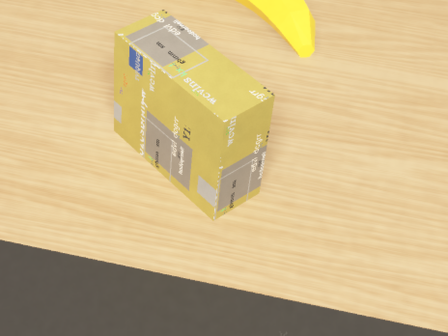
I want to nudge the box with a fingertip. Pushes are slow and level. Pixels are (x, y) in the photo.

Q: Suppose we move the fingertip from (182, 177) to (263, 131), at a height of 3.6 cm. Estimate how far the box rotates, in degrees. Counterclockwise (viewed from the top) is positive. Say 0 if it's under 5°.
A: 47
